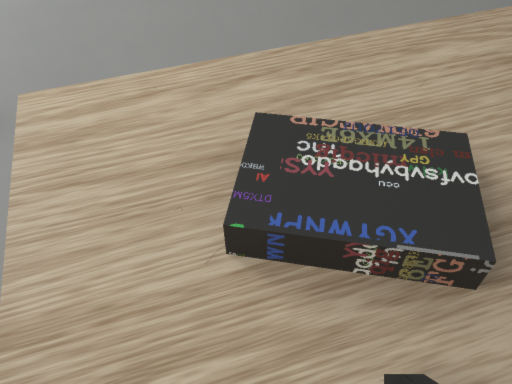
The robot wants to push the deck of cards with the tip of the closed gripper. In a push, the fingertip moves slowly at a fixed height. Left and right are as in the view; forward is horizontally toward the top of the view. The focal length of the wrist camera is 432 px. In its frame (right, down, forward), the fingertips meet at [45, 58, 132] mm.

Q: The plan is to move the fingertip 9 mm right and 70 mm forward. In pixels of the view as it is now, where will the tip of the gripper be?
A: [384, 205]

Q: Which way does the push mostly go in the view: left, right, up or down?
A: up

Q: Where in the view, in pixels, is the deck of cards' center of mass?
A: [352, 190]

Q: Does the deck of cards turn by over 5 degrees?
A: Yes

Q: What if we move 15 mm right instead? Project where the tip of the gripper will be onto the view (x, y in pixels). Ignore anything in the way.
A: [452, 381]

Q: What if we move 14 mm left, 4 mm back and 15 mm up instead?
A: [367, 376]

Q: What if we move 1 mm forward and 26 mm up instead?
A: [425, 342]
